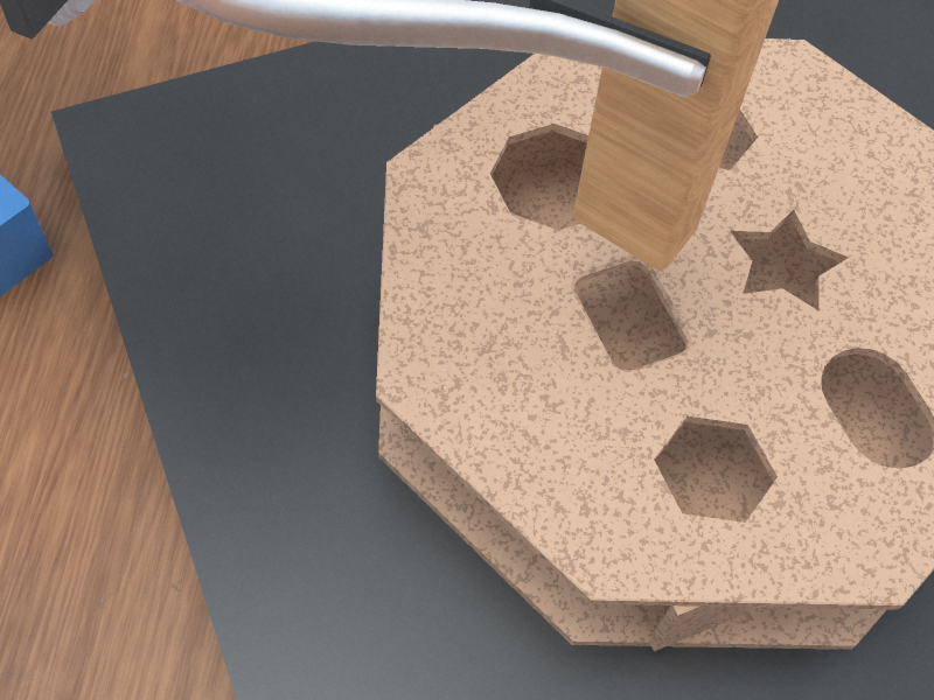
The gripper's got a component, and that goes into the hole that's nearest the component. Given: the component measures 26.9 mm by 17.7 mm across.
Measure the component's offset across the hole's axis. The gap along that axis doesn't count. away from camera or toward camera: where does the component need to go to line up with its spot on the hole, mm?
toward camera, 5.7 mm
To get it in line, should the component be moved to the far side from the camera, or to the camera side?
To the camera side, 5.7 mm.
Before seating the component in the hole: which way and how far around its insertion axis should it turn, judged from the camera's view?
clockwise 32°
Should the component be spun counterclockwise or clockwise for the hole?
Clockwise
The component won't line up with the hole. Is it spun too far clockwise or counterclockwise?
It's spun 32° too far counterclockwise.
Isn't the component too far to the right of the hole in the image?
No
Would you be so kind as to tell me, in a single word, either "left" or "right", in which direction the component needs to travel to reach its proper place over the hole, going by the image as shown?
right
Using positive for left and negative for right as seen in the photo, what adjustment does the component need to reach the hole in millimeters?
-5.7 mm
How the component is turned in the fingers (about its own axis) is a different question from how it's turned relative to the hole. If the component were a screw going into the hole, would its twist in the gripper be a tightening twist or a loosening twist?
It would be a tightening twist of 11 degrees.
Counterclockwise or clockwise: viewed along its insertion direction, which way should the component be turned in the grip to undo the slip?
It should be turned counterclockwise in the grip.
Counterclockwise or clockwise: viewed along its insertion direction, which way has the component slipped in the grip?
It has slipped clockwise in the grip.
